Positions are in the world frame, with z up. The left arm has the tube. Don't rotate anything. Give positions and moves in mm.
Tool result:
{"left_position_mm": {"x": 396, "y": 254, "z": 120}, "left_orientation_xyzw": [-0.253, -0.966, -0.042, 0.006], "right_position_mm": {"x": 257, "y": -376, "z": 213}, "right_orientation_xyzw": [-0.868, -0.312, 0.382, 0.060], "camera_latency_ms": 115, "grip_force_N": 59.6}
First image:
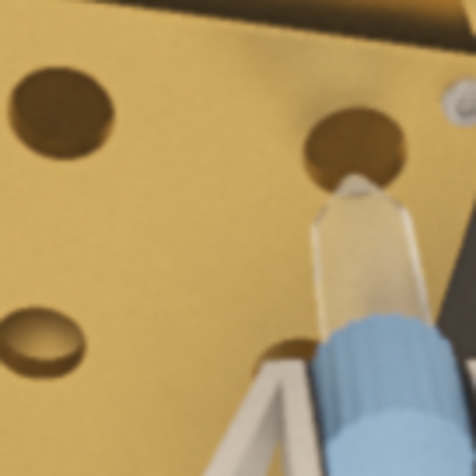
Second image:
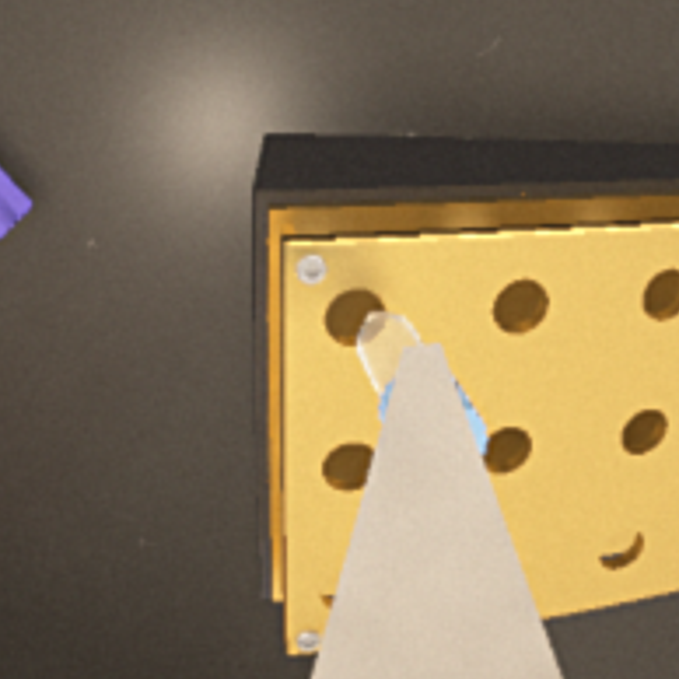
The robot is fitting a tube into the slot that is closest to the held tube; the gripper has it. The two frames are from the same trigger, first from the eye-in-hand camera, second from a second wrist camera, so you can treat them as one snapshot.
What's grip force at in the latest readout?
59.6 N
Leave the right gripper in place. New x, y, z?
{"x": 257, "y": -376, "z": 213}
